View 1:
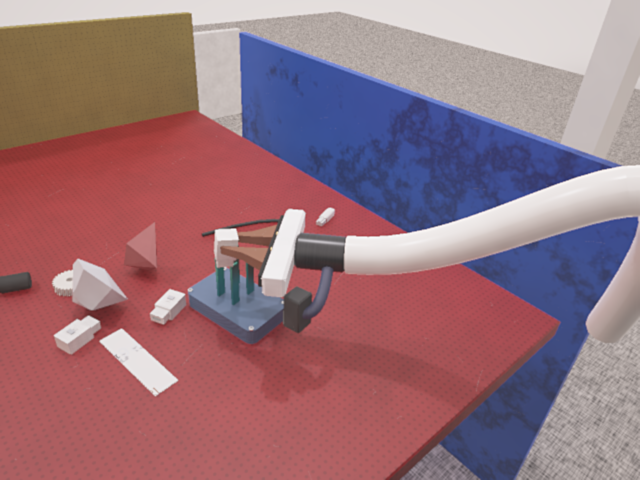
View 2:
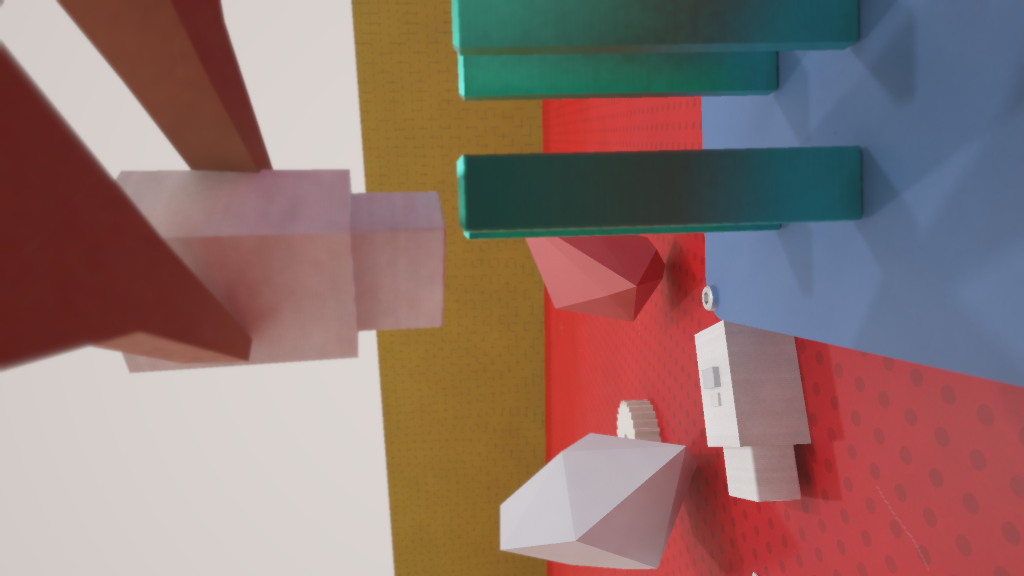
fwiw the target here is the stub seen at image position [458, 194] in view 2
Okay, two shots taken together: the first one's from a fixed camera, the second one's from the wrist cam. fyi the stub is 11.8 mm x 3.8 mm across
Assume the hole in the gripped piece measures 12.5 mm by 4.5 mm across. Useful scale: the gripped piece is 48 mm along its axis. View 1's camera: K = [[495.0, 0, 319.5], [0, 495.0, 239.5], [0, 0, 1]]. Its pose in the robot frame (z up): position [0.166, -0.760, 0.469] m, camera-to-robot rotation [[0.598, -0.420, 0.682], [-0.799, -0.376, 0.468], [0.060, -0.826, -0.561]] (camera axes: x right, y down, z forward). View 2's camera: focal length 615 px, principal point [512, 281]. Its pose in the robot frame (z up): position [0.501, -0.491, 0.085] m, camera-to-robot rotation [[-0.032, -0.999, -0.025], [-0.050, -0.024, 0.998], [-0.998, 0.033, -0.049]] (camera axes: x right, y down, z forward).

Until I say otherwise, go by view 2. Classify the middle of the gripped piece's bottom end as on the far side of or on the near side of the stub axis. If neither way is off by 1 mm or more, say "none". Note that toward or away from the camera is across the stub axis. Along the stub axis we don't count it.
Far side

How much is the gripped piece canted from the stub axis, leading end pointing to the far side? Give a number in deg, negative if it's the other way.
9

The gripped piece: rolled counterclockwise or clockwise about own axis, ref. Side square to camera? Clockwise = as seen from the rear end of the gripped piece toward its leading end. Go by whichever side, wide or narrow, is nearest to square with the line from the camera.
Clockwise

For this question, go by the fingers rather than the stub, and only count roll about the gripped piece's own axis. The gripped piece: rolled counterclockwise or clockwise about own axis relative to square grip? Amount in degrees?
25° counterclockwise

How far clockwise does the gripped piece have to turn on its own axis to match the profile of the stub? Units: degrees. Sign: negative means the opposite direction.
-36
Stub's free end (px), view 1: [233, 264]
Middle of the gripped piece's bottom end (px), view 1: [224, 263]
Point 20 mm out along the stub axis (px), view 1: [233, 251]
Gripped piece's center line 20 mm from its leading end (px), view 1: [225, 251]
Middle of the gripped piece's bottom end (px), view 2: [440, 260]
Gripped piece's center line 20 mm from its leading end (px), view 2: [316, 264]
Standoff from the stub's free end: 3.6 mm
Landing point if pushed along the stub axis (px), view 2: [461, 259]
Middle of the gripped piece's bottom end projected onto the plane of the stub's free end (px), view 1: [224, 266]
